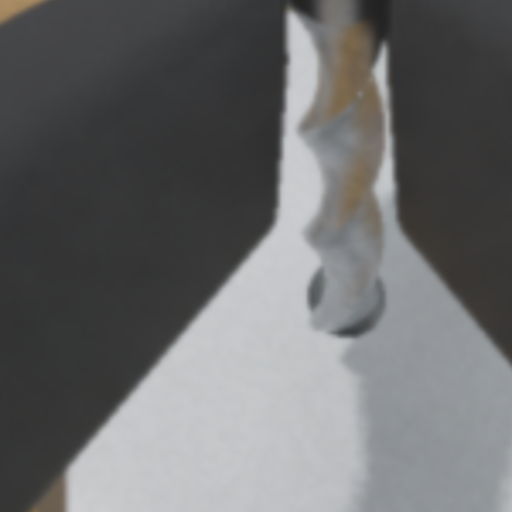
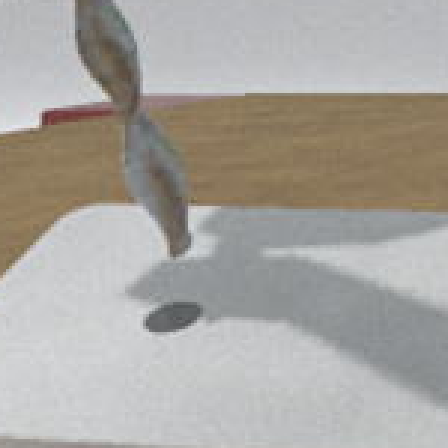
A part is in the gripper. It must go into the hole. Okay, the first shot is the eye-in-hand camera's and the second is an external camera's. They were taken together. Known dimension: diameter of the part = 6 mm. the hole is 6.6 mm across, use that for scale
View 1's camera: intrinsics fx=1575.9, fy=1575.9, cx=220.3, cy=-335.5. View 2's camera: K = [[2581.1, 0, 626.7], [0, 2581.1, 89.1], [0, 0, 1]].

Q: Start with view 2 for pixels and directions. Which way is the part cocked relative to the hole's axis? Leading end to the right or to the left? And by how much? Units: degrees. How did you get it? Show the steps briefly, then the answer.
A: Leading end at [180, 244]
20 mm back along its center line: [119, 79]
If it were straight, that would be at [138, 79]
The difference has a component of 18.5 px to the left
At about 9.73 px/mm, that's 18.5 / 9.73 = 1.9 mm
Its back end leans asin(1.9 / 20) = 5° that way, so its leading end points to the right
So: right, 5°
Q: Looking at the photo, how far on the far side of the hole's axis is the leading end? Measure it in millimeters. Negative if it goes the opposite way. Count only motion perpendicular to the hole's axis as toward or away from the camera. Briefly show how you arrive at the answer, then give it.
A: View 2: leading end at [180, 244], hole at [173, 316]
View 1: leading end at [343, 309], hole at [346, 297]
Let g be the gap along the axis, d the offset away from view 2's camera, and s the offset to the right in view 2
s ≈ 2.7 mm
In view 2 it looks 7.2 mm out along the axis: 0.88 g + 0.47 d = 7.2
In view 1 it looks -0.2 mm across the axis (right is positive): 0.75 d + 0.66 s = -0.2
Solving: g = 9.6 mm, d = -2.6 mm
So: -2.6
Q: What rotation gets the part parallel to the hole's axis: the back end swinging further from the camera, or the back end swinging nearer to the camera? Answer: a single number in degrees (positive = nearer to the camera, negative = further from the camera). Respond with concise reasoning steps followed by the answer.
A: Leading end at [180, 244]
20 mm back along its center line: [119, 79]
If it were straight, that would be at [138, 79]
The difference has a component of 5.0 px further from the camera
At about 3.71 px/mm, that's 5.0 / 3.71 = 1.3 mm
Its back end leans asin(1.3 / 20) = 4° that way, so its leading end points nearer to the camera
So: 4
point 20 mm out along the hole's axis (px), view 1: [347, 214]
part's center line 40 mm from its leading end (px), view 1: [338, 30]
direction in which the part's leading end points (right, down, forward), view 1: [0.06, 0.71, 0.70]
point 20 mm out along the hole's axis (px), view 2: [131, 156]
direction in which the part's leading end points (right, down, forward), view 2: [0.26, 0.89, 0.38]
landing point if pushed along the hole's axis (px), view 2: [200, 321]
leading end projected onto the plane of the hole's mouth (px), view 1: [343, 344]
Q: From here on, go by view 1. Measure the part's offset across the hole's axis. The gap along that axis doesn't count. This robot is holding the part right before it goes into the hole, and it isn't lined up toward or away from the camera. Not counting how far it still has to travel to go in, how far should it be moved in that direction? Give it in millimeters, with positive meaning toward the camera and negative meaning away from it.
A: -3.8 mm
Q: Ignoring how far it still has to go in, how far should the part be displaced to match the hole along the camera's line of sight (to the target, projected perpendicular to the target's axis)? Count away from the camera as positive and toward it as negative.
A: +3.8 mm
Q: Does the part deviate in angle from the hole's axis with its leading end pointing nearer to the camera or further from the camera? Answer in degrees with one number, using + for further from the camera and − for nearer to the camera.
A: -7
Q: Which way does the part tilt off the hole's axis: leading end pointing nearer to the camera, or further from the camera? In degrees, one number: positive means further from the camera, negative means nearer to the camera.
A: -7
